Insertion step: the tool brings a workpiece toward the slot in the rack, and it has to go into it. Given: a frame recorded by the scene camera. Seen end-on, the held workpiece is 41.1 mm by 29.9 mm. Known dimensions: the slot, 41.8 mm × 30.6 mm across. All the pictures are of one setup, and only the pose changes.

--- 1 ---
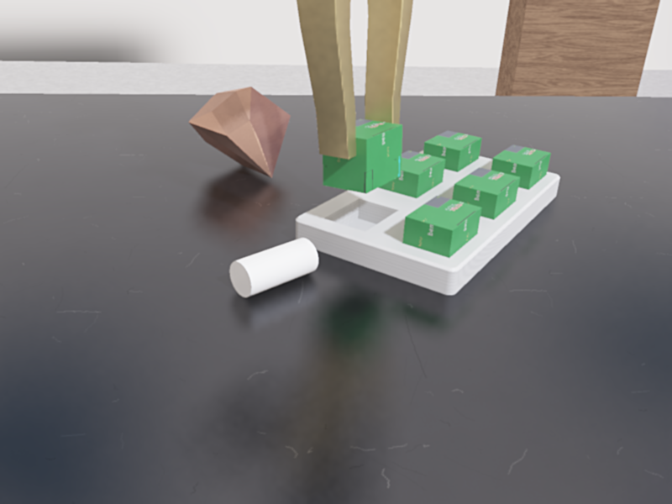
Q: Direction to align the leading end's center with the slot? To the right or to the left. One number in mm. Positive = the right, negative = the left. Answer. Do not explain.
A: 1
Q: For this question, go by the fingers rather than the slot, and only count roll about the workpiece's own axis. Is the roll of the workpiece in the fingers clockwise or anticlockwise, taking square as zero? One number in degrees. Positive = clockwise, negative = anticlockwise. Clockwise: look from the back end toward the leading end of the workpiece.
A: 0.0
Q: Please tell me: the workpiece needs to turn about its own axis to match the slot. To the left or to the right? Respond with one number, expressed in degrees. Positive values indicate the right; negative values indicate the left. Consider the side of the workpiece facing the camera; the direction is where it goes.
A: 0.0
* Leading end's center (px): (362, 180)

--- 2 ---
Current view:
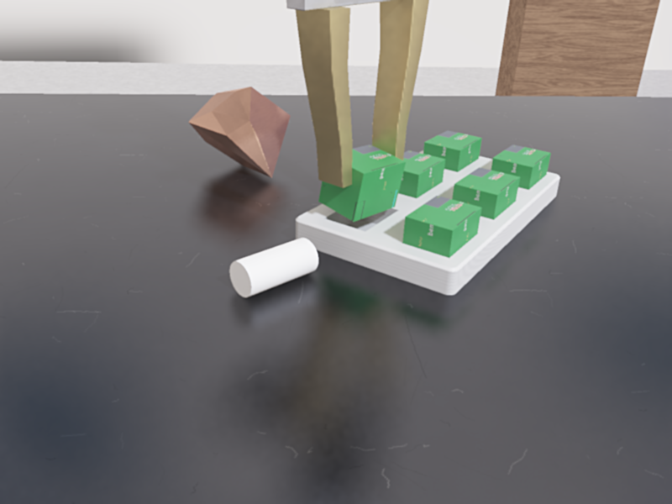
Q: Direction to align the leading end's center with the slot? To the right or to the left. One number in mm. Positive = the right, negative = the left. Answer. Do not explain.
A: 3
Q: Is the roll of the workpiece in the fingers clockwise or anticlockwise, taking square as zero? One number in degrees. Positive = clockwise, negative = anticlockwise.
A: 0.3
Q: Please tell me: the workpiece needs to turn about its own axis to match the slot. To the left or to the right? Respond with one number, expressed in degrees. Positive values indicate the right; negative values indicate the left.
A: 8.5
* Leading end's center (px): (357, 204)

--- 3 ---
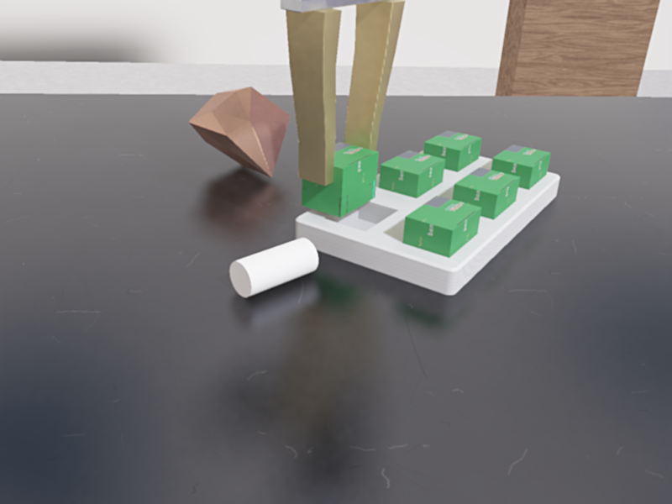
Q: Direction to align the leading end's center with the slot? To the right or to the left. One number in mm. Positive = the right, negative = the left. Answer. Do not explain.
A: 15
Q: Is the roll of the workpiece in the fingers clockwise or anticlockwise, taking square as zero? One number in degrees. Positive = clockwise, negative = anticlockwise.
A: 0.0
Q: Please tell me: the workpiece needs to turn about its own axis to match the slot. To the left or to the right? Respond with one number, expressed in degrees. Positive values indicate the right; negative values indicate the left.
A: 0.0
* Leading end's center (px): (339, 201)

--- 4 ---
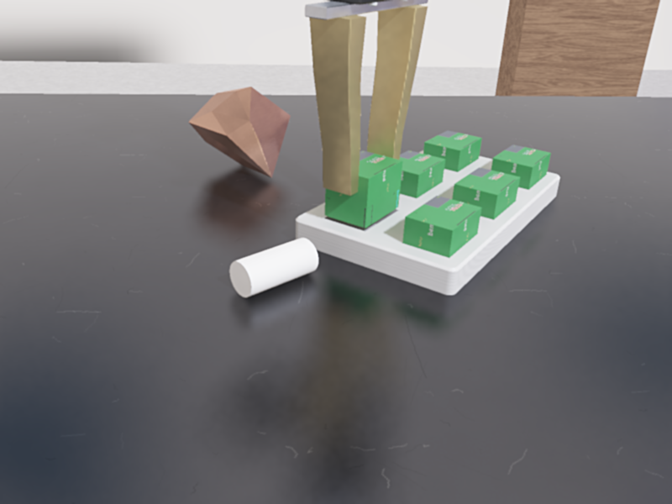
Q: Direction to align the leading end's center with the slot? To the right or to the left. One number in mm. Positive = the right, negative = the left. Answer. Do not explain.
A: 0
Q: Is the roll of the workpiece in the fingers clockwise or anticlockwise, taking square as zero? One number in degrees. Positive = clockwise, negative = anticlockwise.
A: 0.0
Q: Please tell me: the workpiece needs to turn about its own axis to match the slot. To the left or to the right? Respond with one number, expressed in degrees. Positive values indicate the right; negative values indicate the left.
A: 0.0
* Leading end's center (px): (362, 211)

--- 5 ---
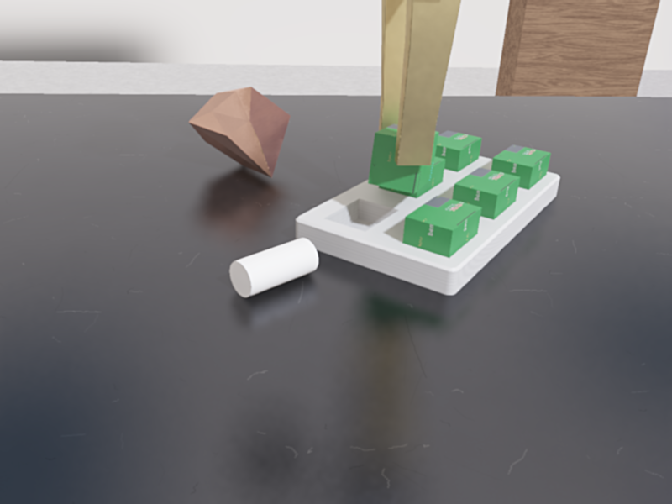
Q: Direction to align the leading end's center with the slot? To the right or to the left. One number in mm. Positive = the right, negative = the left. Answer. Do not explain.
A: -23
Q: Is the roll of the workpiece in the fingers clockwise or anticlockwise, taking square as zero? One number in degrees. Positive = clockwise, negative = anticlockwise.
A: 28.3
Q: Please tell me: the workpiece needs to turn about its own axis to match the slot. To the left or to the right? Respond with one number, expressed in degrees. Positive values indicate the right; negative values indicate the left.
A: -11.9
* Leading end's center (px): (400, 181)

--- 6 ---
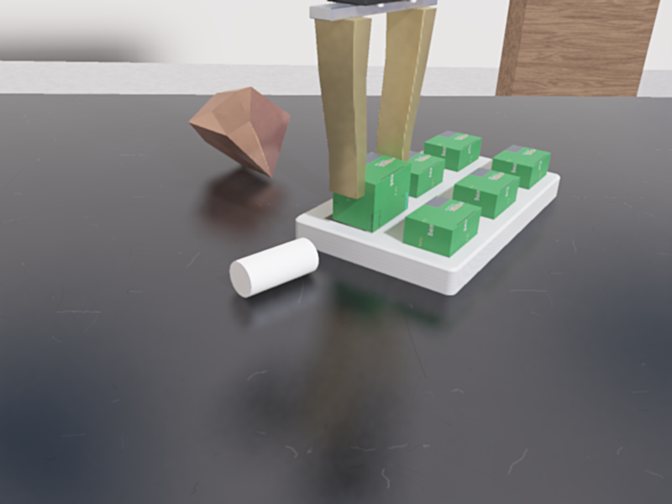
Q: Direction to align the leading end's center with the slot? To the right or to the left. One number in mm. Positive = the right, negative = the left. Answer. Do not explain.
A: -6
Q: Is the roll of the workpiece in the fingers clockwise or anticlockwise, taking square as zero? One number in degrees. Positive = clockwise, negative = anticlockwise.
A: 0.0
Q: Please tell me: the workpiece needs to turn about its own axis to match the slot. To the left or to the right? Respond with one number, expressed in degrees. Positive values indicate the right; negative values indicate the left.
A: 1.9
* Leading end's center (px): (370, 214)
